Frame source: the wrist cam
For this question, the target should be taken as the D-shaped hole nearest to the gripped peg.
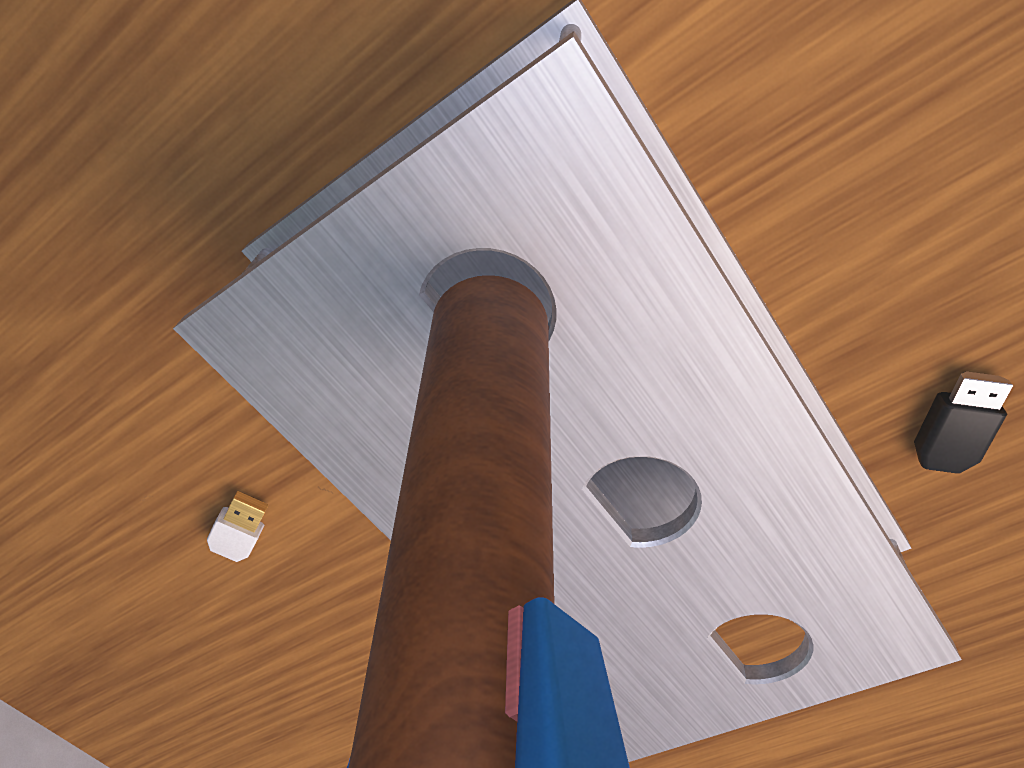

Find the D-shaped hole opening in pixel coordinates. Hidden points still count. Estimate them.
(486,312)
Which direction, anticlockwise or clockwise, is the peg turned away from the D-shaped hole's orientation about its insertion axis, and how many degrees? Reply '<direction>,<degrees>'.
anticlockwise,5
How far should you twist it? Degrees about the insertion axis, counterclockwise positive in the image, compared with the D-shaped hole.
-5
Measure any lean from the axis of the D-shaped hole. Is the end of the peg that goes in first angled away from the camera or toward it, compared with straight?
toward
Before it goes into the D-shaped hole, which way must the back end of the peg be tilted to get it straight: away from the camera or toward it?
The back end must be tilted 3° toward the camera.
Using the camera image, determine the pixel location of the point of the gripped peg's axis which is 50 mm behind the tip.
(477,479)
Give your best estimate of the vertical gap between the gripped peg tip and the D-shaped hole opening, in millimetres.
2.2 mm
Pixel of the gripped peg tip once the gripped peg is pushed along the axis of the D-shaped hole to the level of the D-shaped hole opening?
(491,318)
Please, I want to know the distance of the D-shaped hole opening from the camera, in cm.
18.3 cm
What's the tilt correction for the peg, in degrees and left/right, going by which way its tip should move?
4° right
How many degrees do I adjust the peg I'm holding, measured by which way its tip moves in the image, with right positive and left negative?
4°
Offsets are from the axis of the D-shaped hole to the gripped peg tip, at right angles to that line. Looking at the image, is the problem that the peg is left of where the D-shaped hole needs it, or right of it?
It's right of it.
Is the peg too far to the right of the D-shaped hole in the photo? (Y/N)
Y
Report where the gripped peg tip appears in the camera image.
(490,323)
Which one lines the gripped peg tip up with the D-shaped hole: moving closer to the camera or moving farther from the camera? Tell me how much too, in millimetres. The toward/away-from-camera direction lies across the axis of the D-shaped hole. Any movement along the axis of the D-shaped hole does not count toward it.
Closer, 1.2 mm
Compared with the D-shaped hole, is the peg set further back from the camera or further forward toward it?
Further back
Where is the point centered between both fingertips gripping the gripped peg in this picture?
(482,659)
